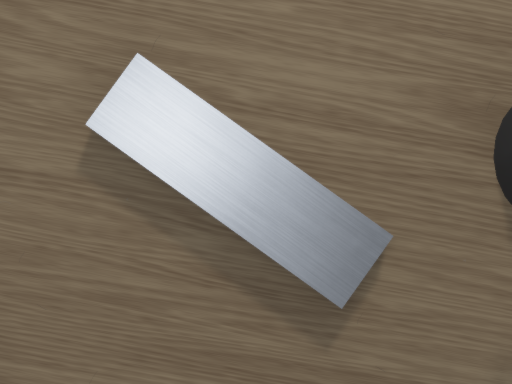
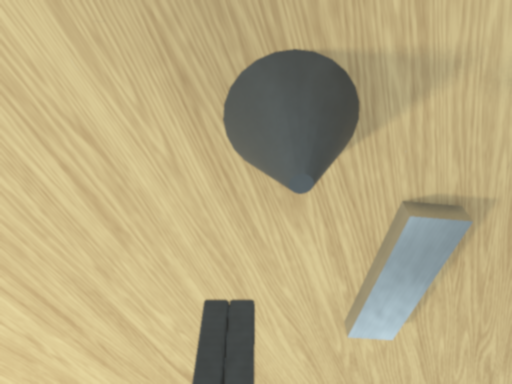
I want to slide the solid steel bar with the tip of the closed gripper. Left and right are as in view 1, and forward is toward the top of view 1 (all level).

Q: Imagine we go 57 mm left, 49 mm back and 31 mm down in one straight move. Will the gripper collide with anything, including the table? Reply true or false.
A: false
